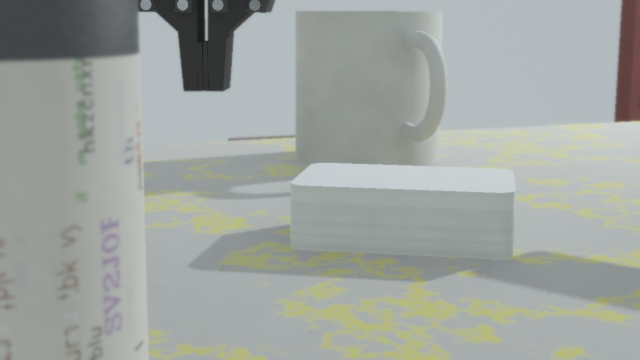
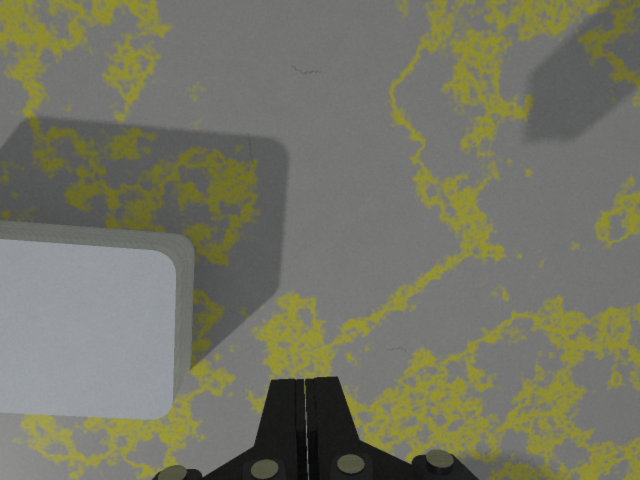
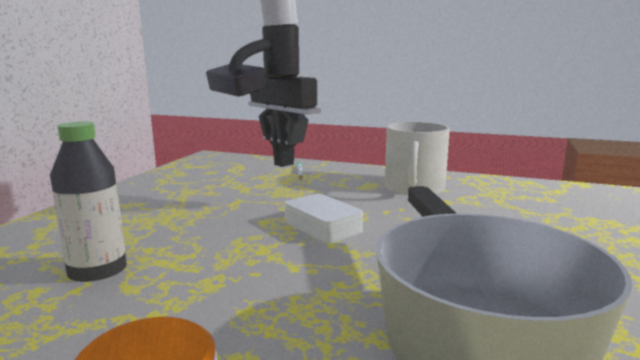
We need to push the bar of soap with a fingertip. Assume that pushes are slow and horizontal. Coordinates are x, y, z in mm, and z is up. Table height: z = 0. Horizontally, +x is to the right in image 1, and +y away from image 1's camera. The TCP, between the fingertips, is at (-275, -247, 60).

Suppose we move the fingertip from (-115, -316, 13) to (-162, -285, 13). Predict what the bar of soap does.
It slides along with almost no turn.
